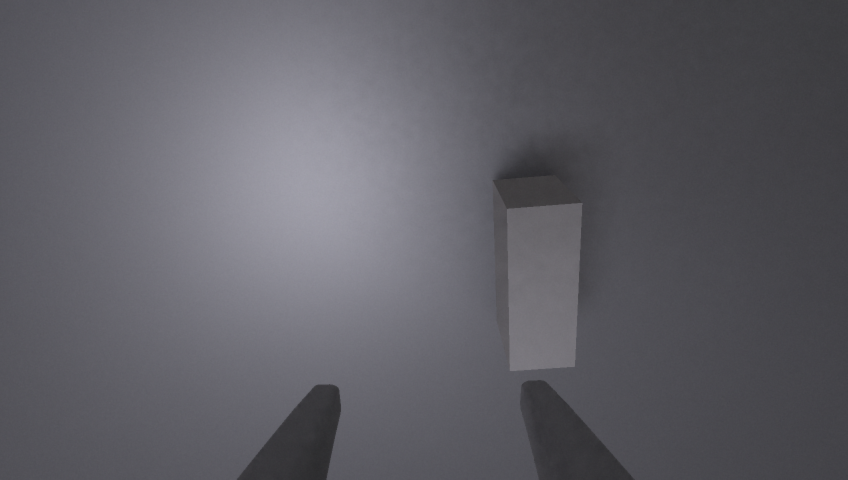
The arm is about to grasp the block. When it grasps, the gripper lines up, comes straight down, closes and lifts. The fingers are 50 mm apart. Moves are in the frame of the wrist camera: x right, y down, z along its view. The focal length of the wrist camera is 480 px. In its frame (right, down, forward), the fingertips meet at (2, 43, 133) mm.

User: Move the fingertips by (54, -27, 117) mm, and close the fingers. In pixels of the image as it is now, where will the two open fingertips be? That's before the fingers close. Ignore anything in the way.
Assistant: (482, 271) and (578, 269)

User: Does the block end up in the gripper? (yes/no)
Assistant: yes

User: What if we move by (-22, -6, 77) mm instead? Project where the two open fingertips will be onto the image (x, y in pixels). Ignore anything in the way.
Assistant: (319, 326) and (433, 323)

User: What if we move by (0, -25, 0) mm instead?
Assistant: (341, 308) and (522, 305)

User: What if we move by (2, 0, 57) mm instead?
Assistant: (369, 350) and (496, 348)
